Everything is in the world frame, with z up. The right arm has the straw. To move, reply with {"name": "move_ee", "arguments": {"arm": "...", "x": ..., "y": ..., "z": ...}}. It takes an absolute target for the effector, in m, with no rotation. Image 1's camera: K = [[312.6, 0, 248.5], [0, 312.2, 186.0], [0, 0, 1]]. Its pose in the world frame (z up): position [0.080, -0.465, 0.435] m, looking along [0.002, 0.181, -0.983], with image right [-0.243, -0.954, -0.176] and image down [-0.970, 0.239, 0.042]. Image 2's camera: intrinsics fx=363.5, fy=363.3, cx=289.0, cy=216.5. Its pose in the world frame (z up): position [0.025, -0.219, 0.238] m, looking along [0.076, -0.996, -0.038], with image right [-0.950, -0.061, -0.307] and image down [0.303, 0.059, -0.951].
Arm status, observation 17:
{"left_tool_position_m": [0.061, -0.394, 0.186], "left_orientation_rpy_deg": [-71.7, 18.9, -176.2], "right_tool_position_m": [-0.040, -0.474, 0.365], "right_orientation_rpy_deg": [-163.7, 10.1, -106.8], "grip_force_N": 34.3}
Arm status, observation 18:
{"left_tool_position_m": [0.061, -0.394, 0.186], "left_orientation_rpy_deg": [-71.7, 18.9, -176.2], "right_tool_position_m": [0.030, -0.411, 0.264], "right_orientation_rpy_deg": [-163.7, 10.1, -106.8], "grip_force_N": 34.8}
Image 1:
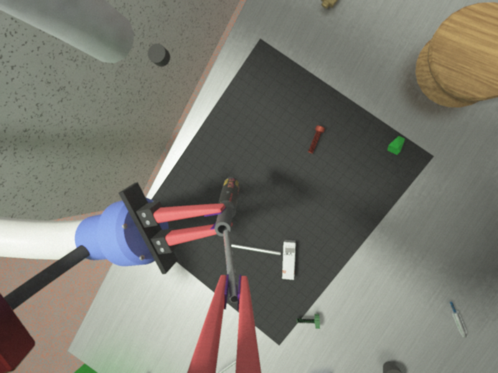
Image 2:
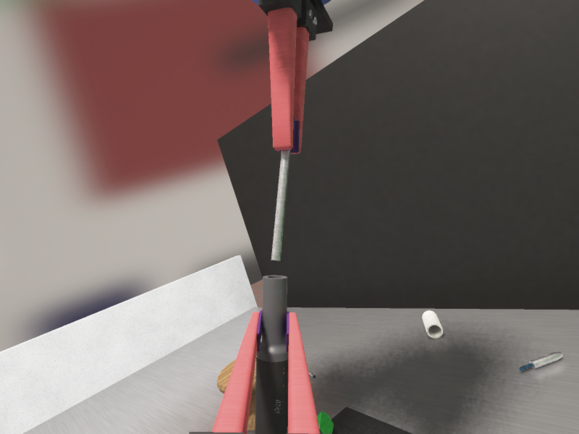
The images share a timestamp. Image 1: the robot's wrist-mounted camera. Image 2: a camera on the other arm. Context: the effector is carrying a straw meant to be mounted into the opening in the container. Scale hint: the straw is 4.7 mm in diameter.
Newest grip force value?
34.8 N
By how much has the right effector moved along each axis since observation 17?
[0.070, 0.063, -0.101]
